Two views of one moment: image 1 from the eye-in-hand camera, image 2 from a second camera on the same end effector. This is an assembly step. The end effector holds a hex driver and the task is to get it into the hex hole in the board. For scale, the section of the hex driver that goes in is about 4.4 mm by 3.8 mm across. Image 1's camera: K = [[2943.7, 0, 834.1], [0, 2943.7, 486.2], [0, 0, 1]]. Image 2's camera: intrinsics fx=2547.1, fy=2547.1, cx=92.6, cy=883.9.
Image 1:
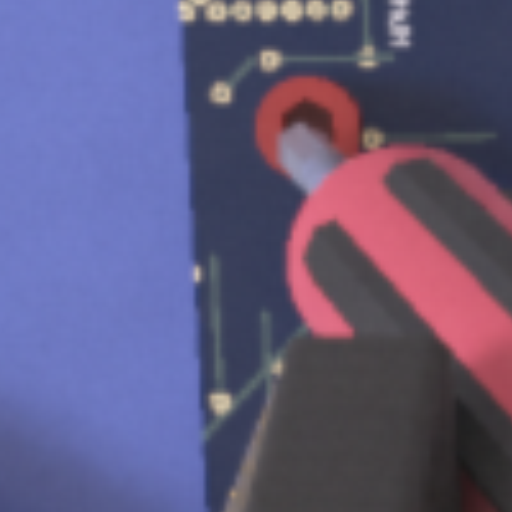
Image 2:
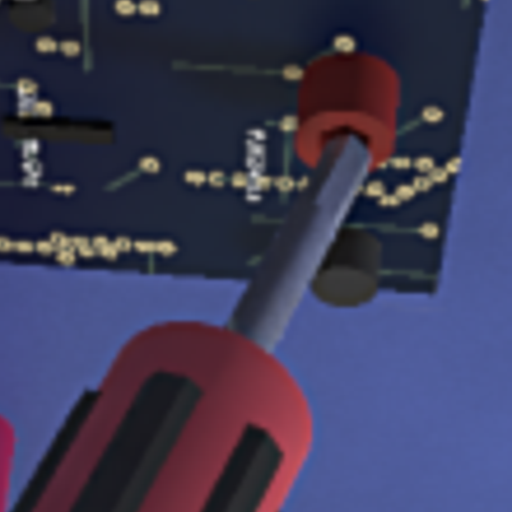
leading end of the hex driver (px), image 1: (300, 146)
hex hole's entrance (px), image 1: (307, 128)
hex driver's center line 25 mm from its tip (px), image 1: (373, 226)
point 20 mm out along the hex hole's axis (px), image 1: (288, 128)
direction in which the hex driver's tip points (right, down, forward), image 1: [-0.38, -0.34, 0.86]
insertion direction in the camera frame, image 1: [-0.10, -0.12, 0.99]
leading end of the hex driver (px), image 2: (349, 154)
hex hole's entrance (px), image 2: (344, 143)
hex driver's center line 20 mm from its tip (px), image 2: (270, 298)
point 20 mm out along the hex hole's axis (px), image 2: (327, 338)
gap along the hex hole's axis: 2 mm
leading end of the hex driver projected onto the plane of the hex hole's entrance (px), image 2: (351, 132)
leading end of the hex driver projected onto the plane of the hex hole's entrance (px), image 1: (302, 146)
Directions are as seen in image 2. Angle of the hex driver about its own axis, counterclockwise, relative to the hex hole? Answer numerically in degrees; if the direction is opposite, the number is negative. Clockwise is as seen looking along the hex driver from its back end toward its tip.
-1
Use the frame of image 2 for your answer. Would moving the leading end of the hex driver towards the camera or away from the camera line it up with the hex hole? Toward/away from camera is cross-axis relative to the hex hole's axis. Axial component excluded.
away
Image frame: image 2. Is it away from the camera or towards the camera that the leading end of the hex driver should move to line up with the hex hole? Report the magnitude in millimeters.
2 mm away
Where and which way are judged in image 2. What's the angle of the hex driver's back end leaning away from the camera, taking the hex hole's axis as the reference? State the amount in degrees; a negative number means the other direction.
-15
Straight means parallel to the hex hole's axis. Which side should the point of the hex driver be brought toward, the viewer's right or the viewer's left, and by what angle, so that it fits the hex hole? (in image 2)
The viewer's left, 16°
